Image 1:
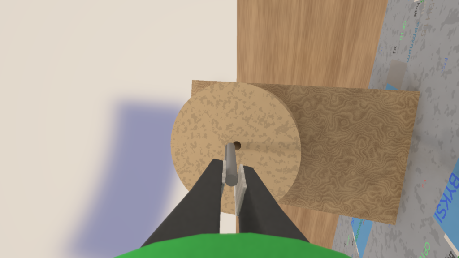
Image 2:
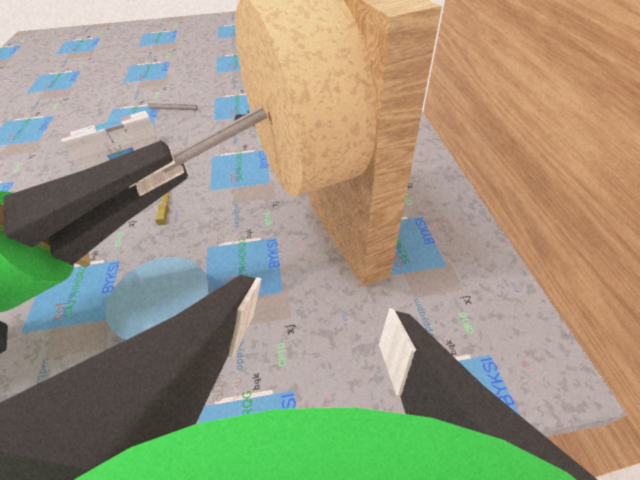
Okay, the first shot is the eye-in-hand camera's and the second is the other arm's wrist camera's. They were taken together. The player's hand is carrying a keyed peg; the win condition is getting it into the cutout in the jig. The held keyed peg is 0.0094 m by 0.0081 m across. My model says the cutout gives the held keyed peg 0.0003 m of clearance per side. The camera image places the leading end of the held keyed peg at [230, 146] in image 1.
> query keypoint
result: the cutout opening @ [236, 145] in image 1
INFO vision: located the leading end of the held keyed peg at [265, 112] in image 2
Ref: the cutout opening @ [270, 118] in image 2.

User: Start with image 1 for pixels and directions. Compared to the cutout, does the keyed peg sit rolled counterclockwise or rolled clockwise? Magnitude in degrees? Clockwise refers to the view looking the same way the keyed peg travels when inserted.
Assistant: 10° clockwise
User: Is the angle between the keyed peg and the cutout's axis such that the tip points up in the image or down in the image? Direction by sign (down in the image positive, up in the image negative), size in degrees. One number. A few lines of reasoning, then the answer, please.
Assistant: Tip at [230, 146]
50 mm back along its center line: [231, 162]
If it were straight, that would be at [213, 159]
The difference has a component of 3.2 px down in the image
At about 1.27 px/mm, that's 3.2 / 1.27 = 2.5 mm
Its tail end leans asin(2.5 / 50) = 3° that way, so its tip points up in the image
Final answer: -3
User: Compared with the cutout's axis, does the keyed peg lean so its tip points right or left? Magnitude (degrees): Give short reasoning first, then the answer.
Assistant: Tip at [230, 146]
50 mm back along its center line: [231, 162]
If it were straight, that would be at [213, 159]
The difference has a component of 17.2 px right
At about 1.24 px/mm, that's 17.2 / 1.24 = 13.9 mm
Its tail end leans asin(13.9 / 50) = 16° that way, so its tip points left
Final answer: 16° left
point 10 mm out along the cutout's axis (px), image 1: [234, 147]
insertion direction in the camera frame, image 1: [0.28, -0.12, 0.95]
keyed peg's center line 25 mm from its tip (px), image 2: [234, 128]
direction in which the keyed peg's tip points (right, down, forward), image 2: [0.88, -0.48, 0.00]
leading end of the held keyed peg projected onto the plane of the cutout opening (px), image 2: [268, 111]
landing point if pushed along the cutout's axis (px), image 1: [231, 145]
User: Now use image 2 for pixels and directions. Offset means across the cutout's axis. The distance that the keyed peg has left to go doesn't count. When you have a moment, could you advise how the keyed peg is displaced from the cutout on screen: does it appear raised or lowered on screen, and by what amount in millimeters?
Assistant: Raised, 5.1 mm
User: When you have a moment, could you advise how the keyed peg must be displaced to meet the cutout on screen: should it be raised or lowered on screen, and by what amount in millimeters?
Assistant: Lowered, 5.1 mm
